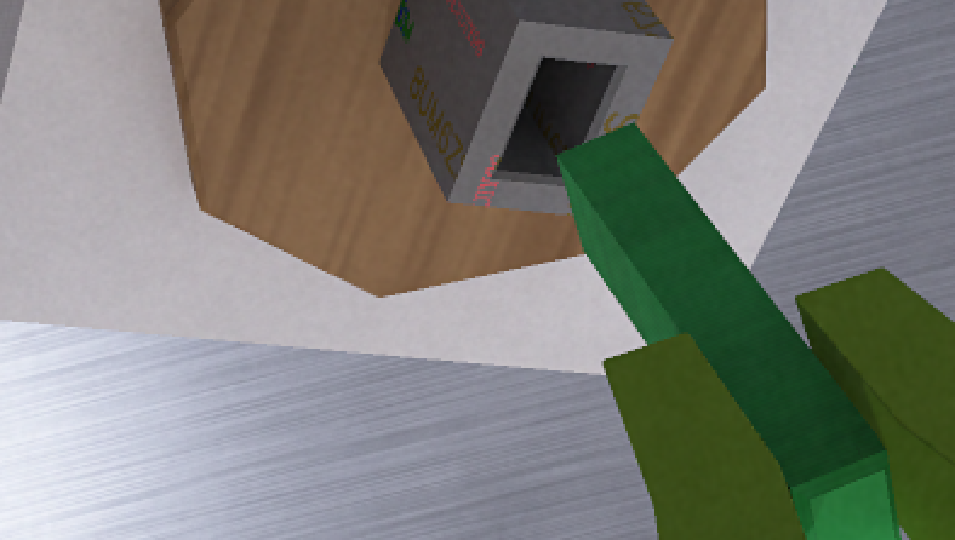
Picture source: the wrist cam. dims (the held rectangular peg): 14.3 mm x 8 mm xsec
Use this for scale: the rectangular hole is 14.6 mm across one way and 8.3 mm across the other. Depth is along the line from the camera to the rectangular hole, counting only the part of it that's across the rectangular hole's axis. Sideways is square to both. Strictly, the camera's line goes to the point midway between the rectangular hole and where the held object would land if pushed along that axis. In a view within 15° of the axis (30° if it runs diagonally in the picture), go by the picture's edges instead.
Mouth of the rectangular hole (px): [558, 122]
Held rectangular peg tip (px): [603, 182]
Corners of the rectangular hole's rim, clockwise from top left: [545, 60], [619, 69], [570, 181], [498, 174]
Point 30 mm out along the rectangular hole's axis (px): [674, 312]
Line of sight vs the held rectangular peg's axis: 49°
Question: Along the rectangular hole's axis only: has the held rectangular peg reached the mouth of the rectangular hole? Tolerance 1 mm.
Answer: No
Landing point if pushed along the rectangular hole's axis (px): [562, 114]
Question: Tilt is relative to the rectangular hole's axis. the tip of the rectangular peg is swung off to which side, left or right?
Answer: left
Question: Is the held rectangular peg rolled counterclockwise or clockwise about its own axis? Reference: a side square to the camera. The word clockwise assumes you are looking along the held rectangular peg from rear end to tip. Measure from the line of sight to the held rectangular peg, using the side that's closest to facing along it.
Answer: Clockwise
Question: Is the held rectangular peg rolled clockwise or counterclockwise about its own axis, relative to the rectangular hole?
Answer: Counterclockwise
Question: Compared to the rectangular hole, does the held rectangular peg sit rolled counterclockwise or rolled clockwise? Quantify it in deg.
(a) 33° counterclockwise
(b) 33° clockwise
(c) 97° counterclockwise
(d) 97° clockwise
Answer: a
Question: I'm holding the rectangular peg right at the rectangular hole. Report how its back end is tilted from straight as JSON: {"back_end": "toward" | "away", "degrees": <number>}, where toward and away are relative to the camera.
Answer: {"back_end": "away", "degrees": 6}
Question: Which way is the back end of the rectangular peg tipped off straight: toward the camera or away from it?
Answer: The back end is tipped away from the camera.
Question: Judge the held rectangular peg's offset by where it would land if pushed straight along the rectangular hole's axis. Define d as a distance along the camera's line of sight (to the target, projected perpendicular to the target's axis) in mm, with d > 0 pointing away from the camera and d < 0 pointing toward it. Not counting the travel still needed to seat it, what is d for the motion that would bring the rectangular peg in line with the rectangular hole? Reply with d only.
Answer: 0.7
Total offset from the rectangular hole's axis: 1.1 mm
